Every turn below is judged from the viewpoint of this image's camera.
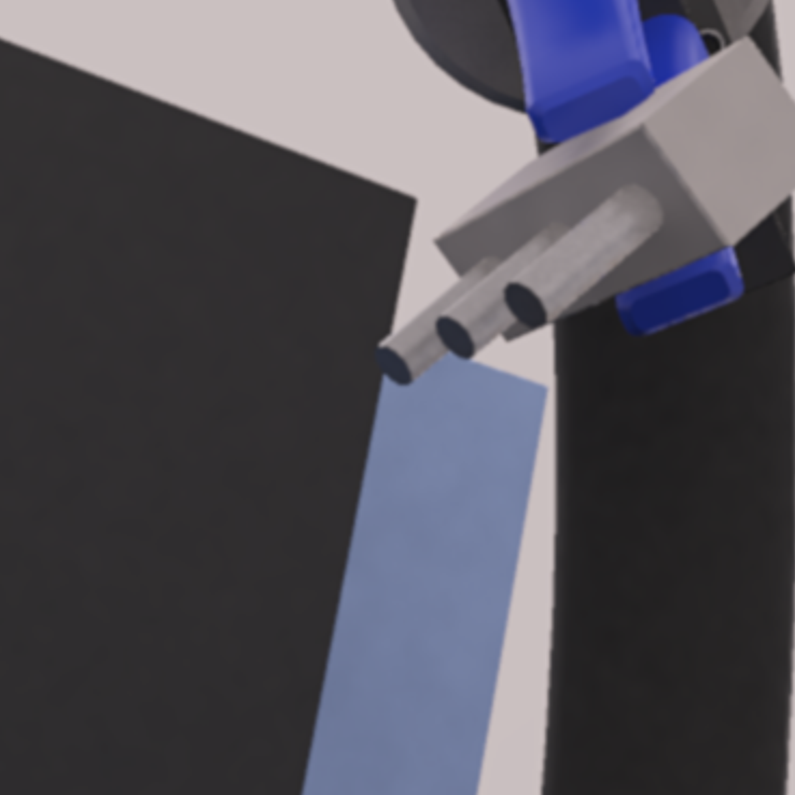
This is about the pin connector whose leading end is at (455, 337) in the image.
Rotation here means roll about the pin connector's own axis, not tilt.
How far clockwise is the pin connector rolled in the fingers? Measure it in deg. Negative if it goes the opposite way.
-16.3
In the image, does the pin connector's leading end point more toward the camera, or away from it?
Toward
